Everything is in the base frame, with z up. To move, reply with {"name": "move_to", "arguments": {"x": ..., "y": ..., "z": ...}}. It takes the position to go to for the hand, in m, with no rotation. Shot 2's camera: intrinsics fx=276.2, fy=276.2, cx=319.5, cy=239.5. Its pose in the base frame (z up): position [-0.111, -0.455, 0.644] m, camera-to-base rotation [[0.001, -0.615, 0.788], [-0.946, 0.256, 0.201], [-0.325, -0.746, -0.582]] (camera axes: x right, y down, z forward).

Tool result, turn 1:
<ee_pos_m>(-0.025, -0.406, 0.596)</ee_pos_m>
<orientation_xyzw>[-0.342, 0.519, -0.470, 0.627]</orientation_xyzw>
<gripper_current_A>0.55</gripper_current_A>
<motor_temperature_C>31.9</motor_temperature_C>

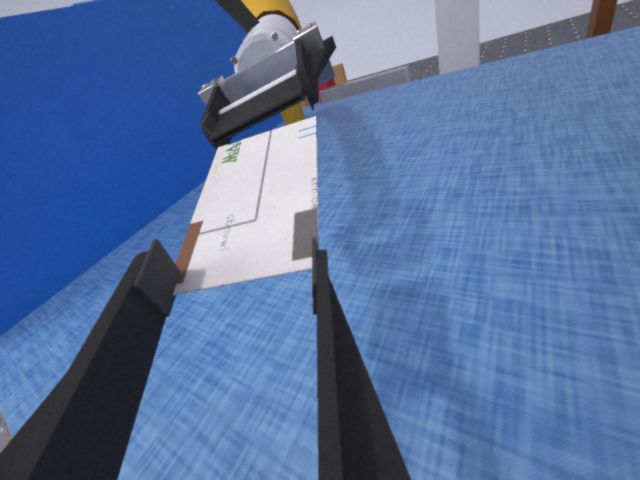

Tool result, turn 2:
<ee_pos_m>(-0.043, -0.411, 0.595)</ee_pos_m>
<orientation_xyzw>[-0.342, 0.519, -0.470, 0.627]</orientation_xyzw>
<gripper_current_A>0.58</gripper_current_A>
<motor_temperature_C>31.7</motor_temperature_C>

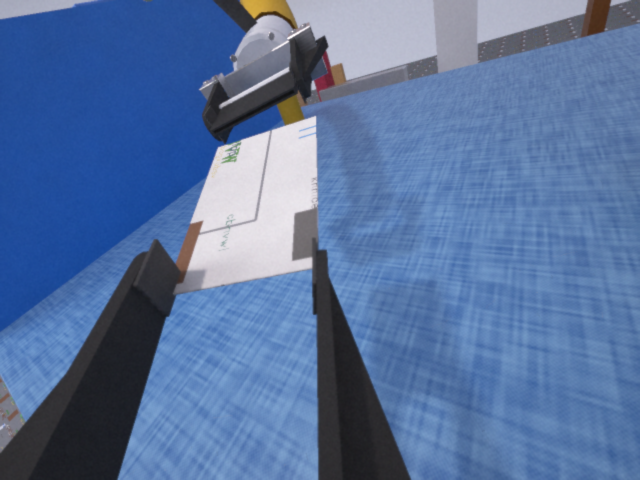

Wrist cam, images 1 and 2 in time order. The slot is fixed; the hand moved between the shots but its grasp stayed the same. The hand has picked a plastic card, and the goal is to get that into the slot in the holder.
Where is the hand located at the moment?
(-0.043, -0.411, 0.595)

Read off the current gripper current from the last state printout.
0.58 A

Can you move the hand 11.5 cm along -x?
{"name": "move_to", "arguments": {"x": -0.158, "y": -0.411, "z": 0.595}}

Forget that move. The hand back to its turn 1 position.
{"name": "move_to", "arguments": {"x": -0.025, "y": -0.406, "z": 0.596}}
